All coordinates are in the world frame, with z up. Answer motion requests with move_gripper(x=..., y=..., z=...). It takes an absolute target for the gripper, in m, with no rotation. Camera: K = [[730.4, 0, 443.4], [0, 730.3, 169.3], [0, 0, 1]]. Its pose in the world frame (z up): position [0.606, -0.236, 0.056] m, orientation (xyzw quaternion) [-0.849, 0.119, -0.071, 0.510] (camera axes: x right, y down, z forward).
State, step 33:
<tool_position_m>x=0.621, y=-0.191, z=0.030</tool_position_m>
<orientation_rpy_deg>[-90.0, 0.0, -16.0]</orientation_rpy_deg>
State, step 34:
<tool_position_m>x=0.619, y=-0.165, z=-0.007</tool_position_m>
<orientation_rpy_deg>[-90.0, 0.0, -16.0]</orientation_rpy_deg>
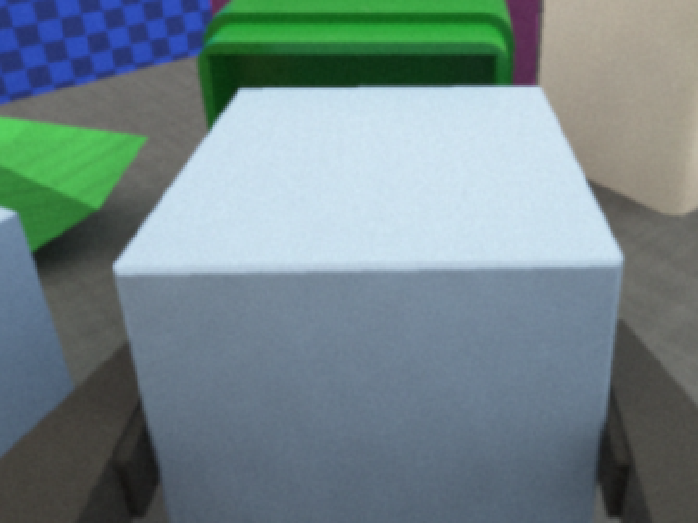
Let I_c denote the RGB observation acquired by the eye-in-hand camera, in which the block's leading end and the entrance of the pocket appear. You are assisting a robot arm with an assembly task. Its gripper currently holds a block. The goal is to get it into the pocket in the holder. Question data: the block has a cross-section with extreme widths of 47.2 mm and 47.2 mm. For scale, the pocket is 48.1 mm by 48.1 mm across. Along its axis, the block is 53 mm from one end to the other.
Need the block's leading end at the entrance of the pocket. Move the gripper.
move_gripper(x=0.615, y=-0.155, z=-0.004)
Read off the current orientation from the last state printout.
[-90.0, 0.0, -16.0]
